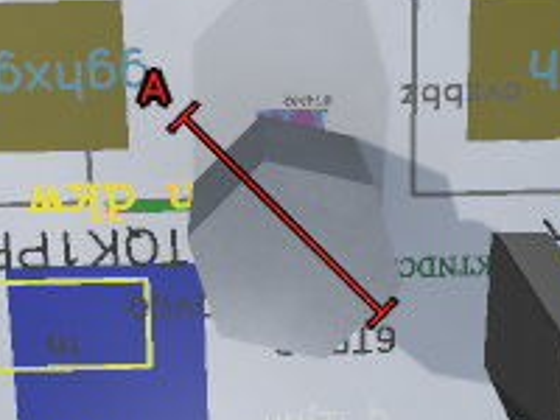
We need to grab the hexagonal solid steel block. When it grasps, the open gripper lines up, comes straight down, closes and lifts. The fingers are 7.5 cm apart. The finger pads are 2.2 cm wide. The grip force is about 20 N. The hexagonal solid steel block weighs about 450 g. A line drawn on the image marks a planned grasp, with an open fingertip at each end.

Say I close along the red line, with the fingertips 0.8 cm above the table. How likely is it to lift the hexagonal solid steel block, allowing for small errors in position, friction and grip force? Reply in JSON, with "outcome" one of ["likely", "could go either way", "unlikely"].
{"outcome": "likely"}
